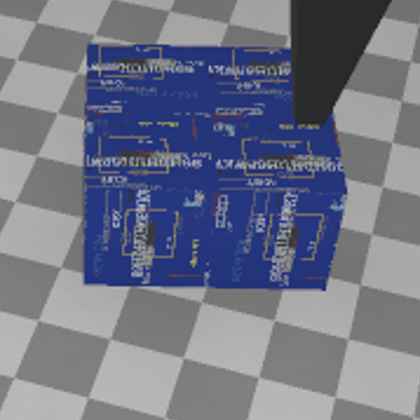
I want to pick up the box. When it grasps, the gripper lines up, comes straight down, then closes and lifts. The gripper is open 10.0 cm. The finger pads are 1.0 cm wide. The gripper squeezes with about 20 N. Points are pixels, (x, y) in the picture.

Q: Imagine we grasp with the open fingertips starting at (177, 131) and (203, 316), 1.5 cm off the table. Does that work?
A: No.
